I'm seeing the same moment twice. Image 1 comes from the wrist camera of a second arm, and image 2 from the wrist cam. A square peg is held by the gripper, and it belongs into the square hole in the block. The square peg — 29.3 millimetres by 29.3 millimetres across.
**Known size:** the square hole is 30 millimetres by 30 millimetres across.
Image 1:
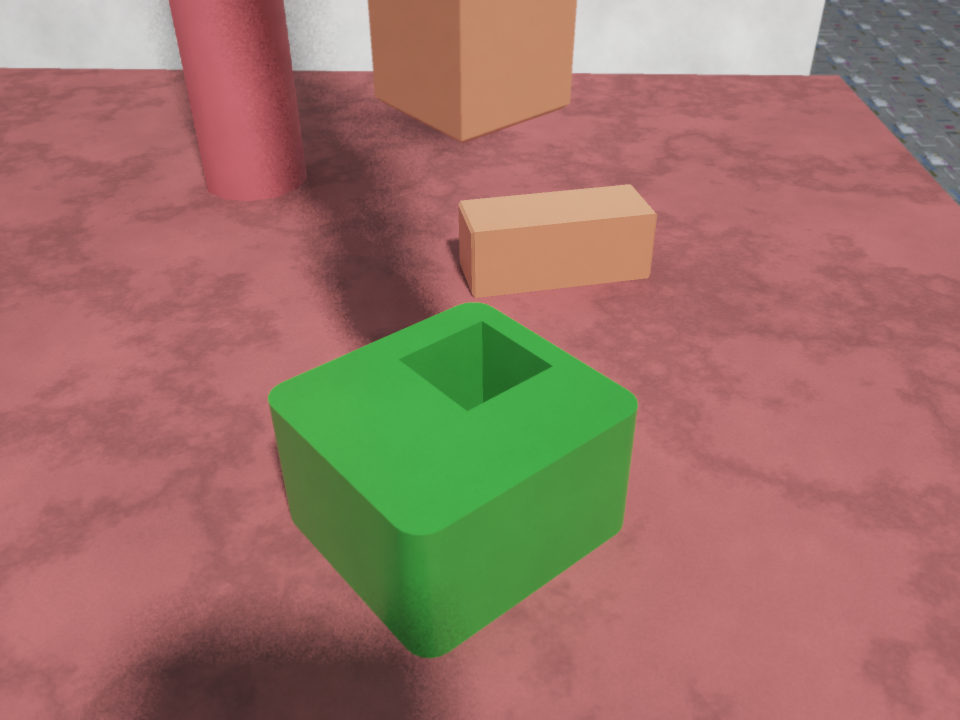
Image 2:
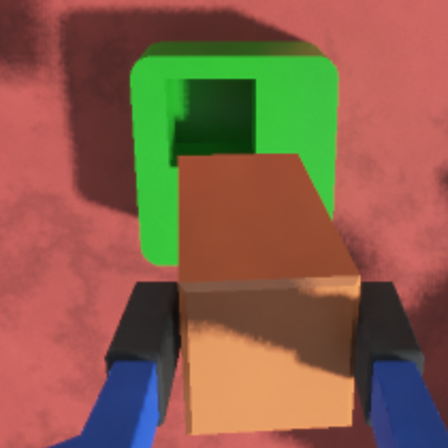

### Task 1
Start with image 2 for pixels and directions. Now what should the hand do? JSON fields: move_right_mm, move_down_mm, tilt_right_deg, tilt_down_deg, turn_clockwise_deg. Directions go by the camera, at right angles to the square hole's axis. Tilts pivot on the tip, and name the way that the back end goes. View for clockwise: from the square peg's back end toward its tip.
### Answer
{"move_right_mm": -7.9, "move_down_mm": -6.2, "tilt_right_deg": -3, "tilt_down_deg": -2, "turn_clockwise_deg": 0}
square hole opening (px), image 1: (475, 362)
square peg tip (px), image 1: (471, 105)
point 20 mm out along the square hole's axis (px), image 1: (474, 299)
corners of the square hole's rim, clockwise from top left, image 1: (398, 359), (482, 320), (553, 366), (467, 411)
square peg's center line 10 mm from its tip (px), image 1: (471, 58)
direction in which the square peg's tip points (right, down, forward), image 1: [0.00, 0.78, 0.62]
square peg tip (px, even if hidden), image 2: (238, 209)
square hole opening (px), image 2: (211, 124)
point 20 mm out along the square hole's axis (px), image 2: (210, 137)
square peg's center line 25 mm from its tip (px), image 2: (246, 246)
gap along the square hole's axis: 74.1 mm
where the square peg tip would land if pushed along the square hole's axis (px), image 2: (235, 142)
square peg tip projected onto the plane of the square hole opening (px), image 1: (476, 384)
